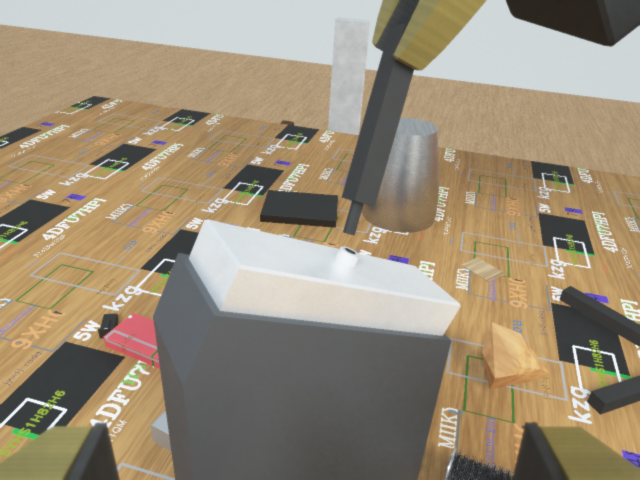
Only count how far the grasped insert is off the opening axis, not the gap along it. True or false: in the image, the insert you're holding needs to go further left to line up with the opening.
False

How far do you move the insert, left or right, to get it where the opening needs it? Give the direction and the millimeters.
3.5 mm right

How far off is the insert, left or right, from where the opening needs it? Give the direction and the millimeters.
3.5 mm left

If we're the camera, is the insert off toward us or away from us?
away from us

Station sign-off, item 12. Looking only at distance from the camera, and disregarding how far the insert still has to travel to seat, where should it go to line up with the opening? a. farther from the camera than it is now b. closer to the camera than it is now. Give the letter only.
b

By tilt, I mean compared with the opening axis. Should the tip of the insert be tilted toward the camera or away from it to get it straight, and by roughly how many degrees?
Away from the camera, 12°

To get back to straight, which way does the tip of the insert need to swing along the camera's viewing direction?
Away from the camera

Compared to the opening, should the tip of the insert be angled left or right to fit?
Left.

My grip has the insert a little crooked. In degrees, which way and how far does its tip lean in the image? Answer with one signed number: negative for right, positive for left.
-11°
